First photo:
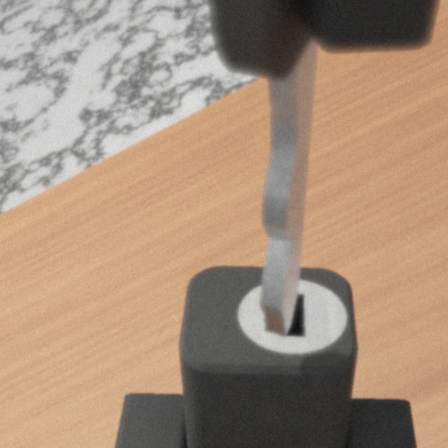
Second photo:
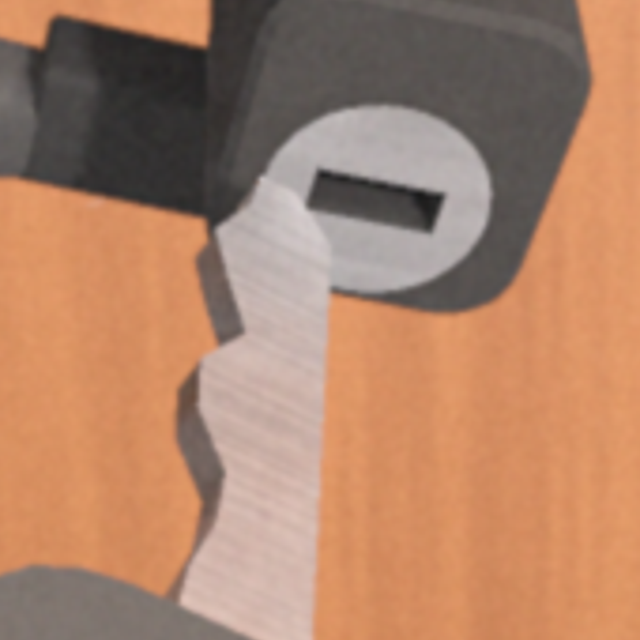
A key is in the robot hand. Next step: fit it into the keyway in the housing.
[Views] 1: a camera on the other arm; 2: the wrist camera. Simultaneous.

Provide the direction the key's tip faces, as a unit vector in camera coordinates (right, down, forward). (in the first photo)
[-0.02, 0.70, 0.71]
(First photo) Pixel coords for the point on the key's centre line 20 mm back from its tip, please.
[286, 175]
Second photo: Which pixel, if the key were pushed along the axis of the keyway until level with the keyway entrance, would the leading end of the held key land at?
[266, 152]
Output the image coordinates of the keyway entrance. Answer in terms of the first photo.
[292, 314]
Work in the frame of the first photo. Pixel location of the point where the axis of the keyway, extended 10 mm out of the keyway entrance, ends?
[295, 248]
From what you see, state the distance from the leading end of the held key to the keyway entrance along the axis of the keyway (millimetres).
4.3 mm
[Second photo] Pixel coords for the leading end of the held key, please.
[267, 198]
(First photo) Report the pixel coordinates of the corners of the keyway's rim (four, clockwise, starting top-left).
[280, 293], [304, 294], [305, 337], [279, 336]
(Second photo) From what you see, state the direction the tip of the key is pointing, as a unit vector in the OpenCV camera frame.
[0.07, -0.61, 0.79]
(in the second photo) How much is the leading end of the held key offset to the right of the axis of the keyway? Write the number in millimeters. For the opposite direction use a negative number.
-5.9
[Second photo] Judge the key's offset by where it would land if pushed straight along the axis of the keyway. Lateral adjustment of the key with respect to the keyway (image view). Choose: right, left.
Right
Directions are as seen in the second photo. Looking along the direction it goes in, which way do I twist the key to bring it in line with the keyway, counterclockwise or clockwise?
Twist it 16.8° counterclockwise.
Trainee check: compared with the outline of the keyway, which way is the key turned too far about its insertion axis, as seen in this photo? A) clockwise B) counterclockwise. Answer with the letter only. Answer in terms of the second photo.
A
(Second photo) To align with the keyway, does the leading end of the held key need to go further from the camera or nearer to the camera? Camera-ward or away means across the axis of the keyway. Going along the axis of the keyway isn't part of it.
Further
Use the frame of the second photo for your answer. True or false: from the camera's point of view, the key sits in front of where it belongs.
True
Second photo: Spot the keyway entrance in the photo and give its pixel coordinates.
[375, 201]
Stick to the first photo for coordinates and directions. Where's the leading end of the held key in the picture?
[277, 327]
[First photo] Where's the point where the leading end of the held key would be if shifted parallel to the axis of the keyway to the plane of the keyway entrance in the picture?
[277, 355]
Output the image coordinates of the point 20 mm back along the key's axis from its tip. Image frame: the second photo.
[246, 448]
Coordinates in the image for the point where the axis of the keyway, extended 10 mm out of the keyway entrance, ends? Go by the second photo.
[383, 313]
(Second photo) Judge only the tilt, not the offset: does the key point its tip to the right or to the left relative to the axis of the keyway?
Right
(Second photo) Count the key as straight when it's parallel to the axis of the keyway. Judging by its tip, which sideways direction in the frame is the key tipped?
Right
